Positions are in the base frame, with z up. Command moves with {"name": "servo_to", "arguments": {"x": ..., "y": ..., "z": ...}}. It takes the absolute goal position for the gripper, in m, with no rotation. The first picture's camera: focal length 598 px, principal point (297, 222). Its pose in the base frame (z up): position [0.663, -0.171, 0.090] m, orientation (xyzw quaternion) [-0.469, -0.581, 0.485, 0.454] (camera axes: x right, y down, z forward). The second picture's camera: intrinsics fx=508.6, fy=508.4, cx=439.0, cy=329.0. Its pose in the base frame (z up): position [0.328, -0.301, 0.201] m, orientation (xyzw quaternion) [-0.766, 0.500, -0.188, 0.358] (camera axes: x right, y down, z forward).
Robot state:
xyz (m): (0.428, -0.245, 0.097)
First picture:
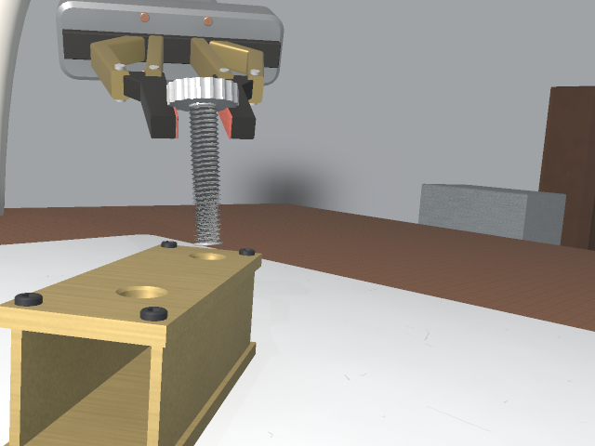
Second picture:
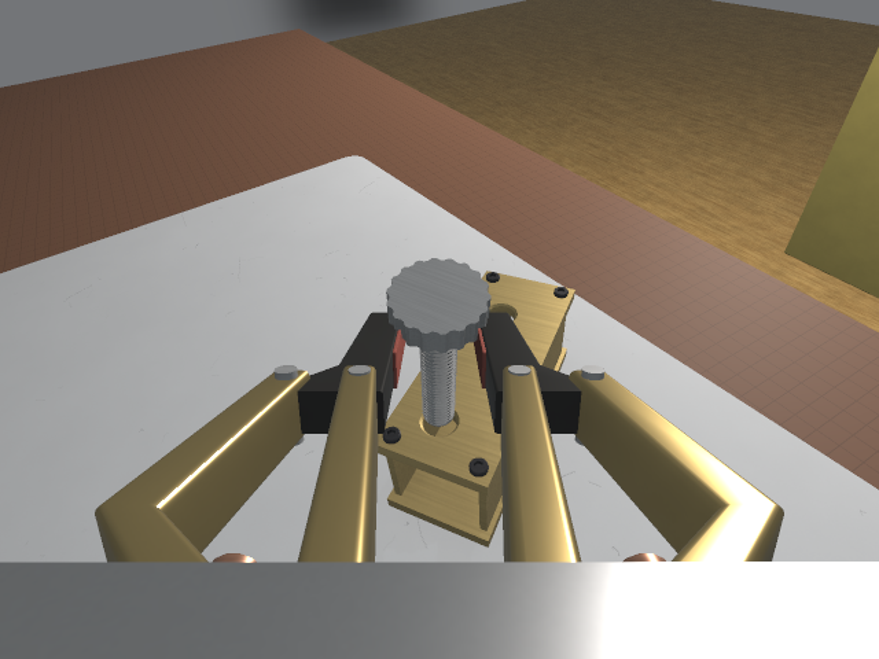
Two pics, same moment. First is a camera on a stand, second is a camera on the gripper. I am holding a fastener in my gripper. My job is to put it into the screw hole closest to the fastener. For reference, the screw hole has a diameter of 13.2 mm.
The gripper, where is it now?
(0.428, -0.245, 0.097)

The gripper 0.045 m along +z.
{"name": "servo_to", "arguments": {"x": 0.428, "y": -0.245, "z": 0.142}}

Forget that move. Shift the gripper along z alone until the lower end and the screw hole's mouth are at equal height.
{"name": "servo_to", "arguments": {"x": 0.428, "y": -0.245, "z": 0.092}}
